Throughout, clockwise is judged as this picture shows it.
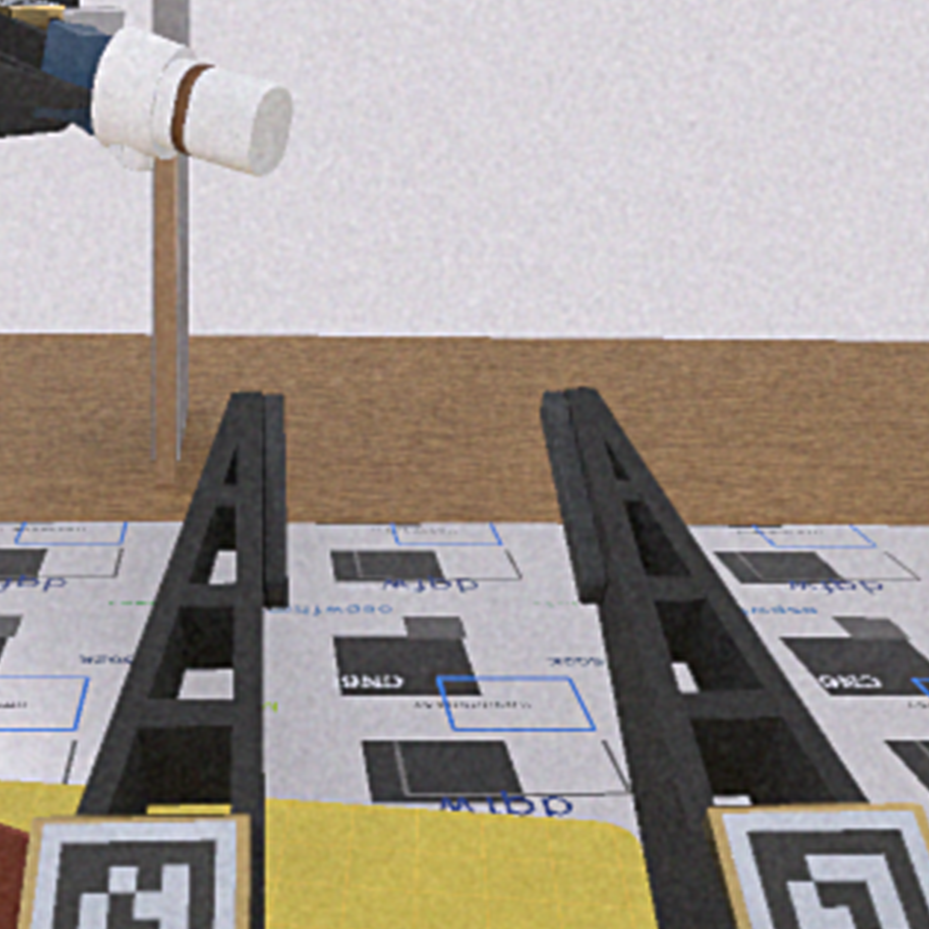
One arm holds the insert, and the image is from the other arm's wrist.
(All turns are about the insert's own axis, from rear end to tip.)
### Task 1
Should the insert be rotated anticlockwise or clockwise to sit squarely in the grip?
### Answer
Anticlockwise
